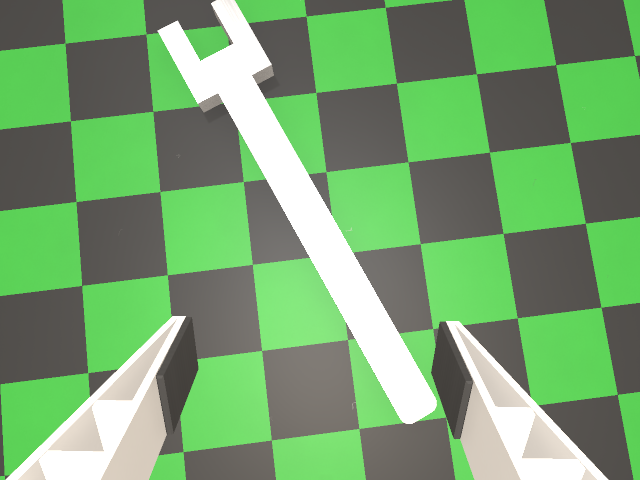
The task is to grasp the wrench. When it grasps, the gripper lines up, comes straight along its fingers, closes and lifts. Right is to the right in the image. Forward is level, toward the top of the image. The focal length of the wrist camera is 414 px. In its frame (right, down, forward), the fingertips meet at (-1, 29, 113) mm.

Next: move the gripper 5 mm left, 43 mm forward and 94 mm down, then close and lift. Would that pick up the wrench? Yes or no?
No
